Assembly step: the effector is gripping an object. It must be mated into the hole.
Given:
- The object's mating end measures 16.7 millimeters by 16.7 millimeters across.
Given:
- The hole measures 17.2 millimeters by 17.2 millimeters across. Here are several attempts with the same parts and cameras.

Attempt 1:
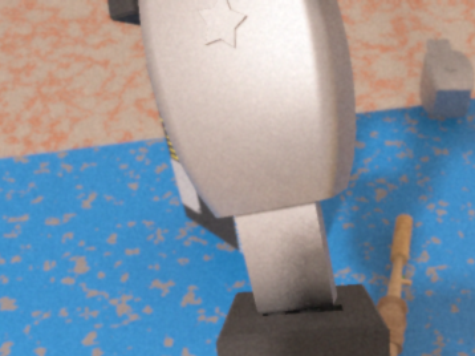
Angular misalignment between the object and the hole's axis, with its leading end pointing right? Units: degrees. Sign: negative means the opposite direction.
7

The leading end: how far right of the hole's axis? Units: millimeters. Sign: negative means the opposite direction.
0.6

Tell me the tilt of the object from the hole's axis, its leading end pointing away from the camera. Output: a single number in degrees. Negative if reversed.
0

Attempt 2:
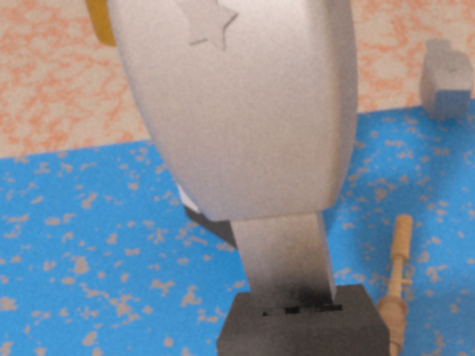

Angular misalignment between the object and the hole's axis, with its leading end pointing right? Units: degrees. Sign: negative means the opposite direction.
8

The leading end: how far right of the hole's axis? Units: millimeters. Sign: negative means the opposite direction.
0.2

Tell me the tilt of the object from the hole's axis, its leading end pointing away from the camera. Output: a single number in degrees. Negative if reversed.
16

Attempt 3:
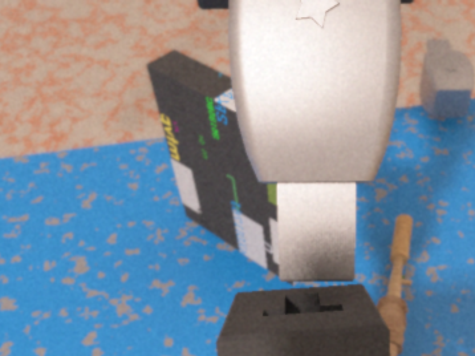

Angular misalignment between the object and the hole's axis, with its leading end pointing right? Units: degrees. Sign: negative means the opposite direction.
-3

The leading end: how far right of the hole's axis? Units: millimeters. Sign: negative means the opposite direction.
3.9

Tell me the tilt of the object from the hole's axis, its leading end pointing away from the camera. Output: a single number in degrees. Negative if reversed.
-4

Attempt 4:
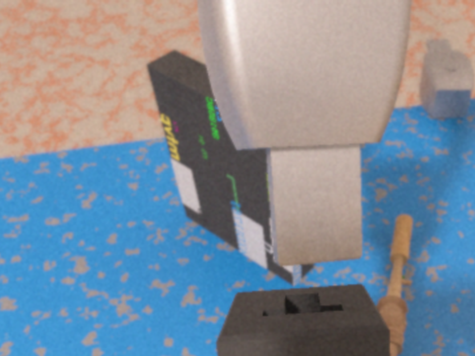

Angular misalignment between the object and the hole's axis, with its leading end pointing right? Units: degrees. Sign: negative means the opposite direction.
-1

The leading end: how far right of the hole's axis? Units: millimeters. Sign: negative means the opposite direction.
2.5

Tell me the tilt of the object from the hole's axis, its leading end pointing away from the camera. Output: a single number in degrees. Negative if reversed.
1

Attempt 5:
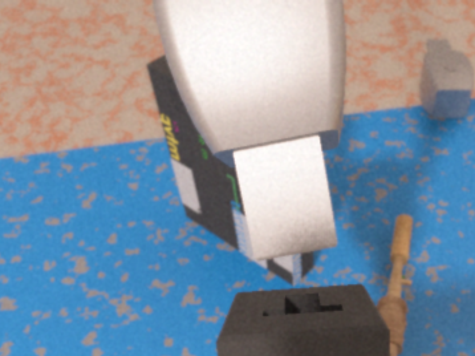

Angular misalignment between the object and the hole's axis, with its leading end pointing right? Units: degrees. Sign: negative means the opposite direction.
7

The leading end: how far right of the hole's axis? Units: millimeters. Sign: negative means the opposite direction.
0.1

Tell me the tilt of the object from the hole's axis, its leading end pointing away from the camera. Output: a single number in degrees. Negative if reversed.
-9

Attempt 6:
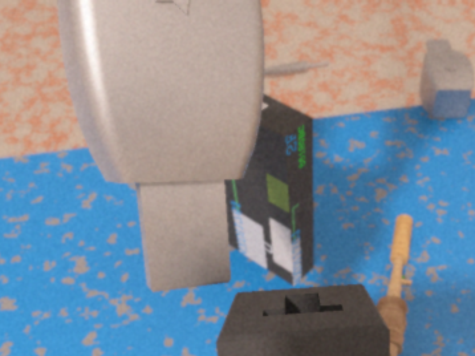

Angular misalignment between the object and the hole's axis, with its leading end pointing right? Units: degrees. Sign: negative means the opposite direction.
-2

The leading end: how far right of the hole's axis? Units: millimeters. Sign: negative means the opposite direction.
-25.9

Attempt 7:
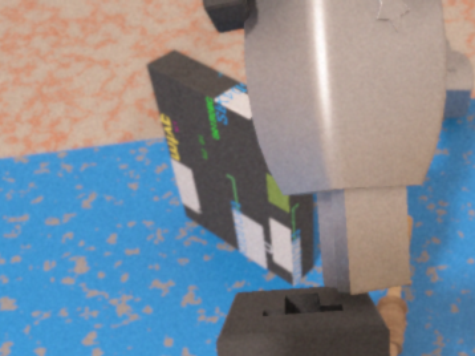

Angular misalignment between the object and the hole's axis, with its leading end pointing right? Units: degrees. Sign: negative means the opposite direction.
1

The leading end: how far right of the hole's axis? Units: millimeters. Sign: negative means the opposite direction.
12.8

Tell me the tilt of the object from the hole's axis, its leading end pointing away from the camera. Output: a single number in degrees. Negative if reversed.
-5

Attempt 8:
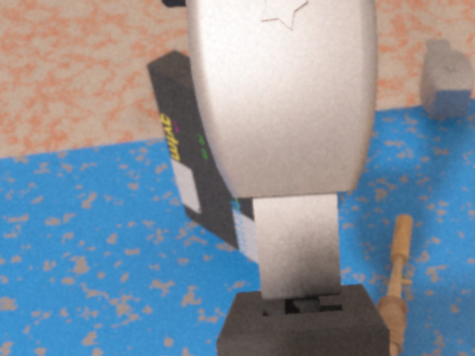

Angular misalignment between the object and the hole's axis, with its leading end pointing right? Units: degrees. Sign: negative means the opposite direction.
0

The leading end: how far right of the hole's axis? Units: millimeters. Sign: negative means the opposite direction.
0.0

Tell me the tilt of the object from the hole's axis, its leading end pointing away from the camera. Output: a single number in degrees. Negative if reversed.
0
